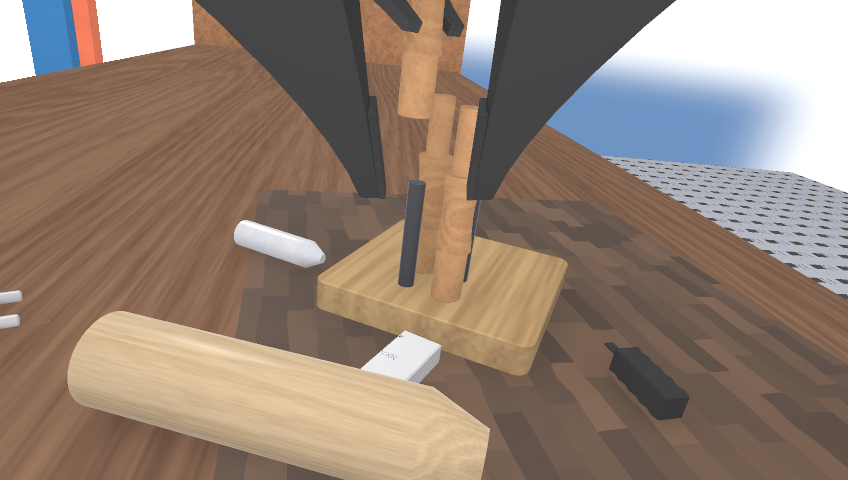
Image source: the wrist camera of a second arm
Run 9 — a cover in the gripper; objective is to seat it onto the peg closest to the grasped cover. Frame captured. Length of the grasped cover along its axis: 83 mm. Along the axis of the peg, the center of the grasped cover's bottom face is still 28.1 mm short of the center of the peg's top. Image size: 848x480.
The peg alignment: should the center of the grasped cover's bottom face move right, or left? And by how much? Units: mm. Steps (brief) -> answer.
Bottom at (414, 115), peg at (417, 182)
Gap along the axis ≈ 28.1 mm
Pushed straight on, it lands at (407, 183)
Its miss has a component of 10.2 px left
Scale that way ≈ 2.36 px/mm
Offset = 10.2 / 2.36 = 4.3 mm
Answer: 4.3 mm right
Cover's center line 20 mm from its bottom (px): (420, 62)
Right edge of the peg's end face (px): (426, 183)
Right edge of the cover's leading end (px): (431, 117)
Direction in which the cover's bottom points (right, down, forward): [-0.11, 0.91, 0.41]
